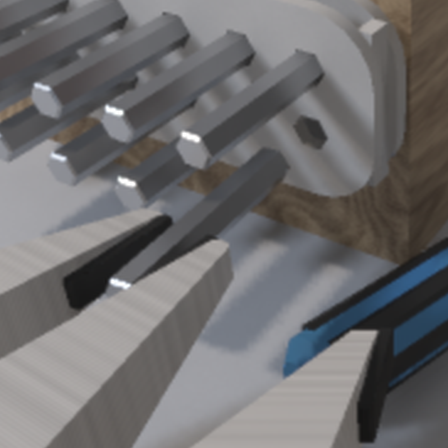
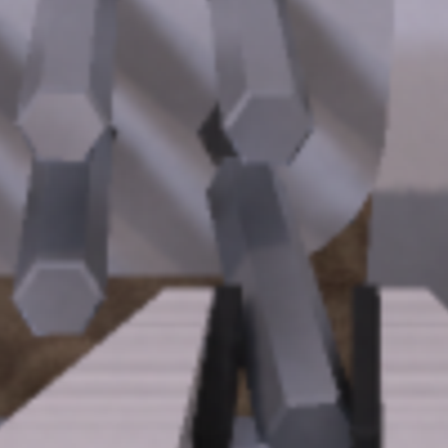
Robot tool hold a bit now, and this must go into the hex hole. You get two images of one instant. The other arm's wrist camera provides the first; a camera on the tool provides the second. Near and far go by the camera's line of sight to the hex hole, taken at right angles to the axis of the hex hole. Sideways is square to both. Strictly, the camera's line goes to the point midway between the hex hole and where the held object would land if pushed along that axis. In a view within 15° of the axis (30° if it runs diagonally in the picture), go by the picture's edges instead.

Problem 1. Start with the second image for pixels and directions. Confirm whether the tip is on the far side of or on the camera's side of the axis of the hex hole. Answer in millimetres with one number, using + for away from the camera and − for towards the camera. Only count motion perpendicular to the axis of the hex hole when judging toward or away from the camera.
-0.1
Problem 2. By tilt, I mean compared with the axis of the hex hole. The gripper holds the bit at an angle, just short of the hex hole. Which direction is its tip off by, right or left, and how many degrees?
Left, 3 degrees
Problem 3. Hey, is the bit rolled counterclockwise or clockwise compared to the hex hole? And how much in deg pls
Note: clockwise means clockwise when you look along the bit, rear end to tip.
Counterclockwise, 4°
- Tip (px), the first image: (274,162)
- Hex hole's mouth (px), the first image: (310,132)
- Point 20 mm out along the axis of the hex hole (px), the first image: (240,191)
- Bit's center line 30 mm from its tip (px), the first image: (158,267)
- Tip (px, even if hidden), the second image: (245,186)
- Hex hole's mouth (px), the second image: (238,134)
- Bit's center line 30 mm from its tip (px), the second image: (296,377)
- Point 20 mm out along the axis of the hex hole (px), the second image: (251,240)
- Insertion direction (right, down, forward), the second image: [-0.12, -0.23, 0.96]
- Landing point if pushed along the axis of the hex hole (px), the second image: (238,133)
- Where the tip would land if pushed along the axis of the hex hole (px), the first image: (310,132)
